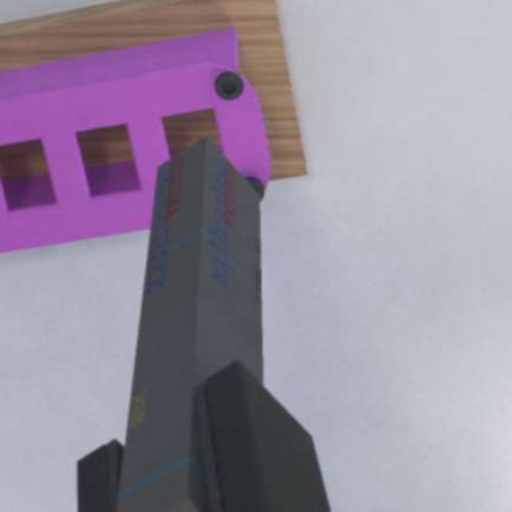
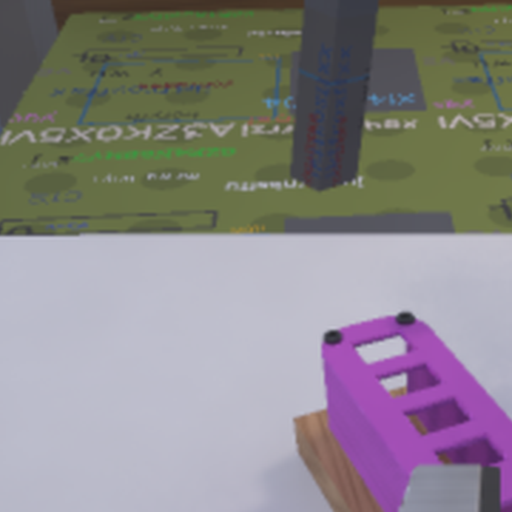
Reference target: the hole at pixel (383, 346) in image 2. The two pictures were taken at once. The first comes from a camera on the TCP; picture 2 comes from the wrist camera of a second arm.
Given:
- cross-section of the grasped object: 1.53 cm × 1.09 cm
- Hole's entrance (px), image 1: (193, 147)
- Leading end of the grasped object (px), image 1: (208, 181)
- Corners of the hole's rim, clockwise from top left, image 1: (160, 117), (213, 108), (227, 176), (174, 185)
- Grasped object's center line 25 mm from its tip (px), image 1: (204, 264)
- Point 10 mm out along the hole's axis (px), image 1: (192, 163)
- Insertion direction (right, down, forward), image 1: [0.13, -0.30, 0.95]
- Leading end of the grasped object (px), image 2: (323, 178)
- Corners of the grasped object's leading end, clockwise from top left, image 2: (289, 177), (327, 166), (356, 180), (318, 192)
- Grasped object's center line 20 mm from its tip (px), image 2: (331, 107)
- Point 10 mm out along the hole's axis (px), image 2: (382, 318)
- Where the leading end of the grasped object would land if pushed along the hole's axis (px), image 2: (338, 344)
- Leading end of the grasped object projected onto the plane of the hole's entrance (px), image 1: (213, 89)
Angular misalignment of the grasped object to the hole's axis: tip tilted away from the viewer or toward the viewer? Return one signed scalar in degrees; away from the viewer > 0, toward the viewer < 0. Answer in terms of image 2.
-1
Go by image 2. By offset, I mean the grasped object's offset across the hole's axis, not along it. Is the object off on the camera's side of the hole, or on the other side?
the other side
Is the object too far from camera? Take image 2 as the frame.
Yes
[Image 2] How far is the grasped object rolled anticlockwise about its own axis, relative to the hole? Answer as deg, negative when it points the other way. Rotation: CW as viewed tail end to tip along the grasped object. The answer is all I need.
+26
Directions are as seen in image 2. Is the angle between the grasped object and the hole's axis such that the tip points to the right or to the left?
Left
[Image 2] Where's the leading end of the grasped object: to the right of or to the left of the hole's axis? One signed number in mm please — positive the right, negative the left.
-14.0
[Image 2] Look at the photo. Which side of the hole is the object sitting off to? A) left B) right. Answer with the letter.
A
